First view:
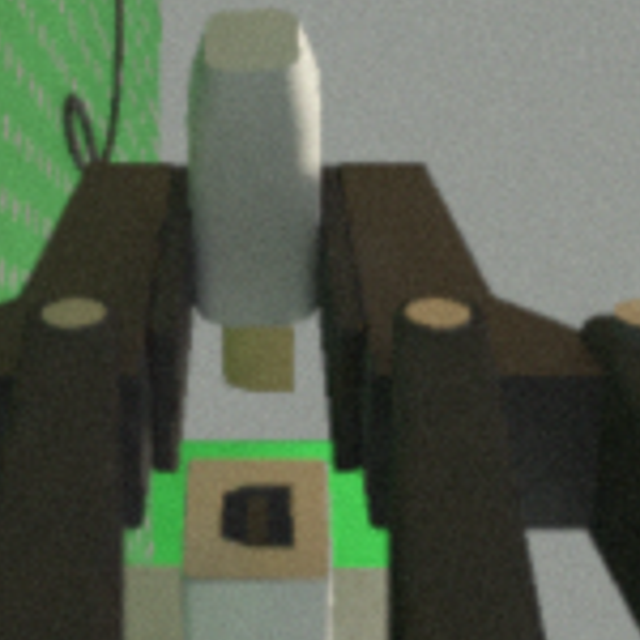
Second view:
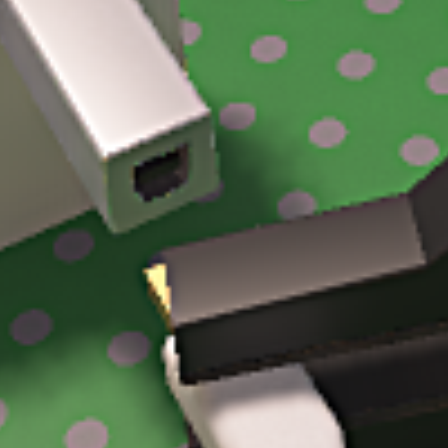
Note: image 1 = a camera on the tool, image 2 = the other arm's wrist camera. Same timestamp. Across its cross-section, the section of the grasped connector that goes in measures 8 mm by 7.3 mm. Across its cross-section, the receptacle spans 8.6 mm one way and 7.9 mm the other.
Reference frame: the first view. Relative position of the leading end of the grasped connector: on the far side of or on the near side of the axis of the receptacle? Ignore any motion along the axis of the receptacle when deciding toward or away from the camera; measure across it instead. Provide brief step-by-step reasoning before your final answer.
The first view: tip at (258, 365), receptacle at (256, 515)
The second view: tip at (174, 275), receptacle at (162, 174)
Let g be the gap along the axis, d the offset away from the first view's camera, and s the offset to the right in the first view
s ≈ 0.1 mm
In the first view it looks 15.2 mm out along the axis: 0.63 g + 0.78 d = 15.2
In the second view it looks 11.9 mm out along the axis: 0.77 g - 0.18 d - 0.62 s = 11.9
Solving: g = 16.9 mm, d = 5.8 mm
Final answer: far side
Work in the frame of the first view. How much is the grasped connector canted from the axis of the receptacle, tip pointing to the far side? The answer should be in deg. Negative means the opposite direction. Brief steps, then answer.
Tip at (258, 365)
30 mm back along its center line: (254, 137)
If it were straight, that would be at (258, 136)
The difference has a component of 0.6 px to the near side
At about 6.37 px/mm, that's 0.6 / 6.37 = 0.1 mm
Its rear end leans asin(0.1 / 30) = 0° that way
Final answer: 0
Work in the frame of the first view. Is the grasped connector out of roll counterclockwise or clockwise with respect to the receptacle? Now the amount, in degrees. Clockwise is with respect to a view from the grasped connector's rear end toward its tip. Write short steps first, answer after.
Across its tip, its midline runs from (223, 366) to (293, 365)
Matched to the receptacle, that would run from (223, 366) to (293, 365)
So it's rolled about 0°
Final answer: 0 deg
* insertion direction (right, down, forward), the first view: [0.00, 0.81, 0.59]
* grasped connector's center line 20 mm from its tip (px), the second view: (240, 385)
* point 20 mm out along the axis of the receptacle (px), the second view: (223, 273)
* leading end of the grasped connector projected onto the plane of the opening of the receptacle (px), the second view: (124, 191)
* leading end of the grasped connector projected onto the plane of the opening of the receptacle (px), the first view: (258, 473)
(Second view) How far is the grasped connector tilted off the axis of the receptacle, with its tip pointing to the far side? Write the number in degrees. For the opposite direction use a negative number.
-1
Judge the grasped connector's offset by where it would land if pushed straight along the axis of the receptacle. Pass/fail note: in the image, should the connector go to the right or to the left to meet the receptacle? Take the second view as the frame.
To the right
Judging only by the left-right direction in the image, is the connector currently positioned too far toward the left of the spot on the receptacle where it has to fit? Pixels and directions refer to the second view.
Yes
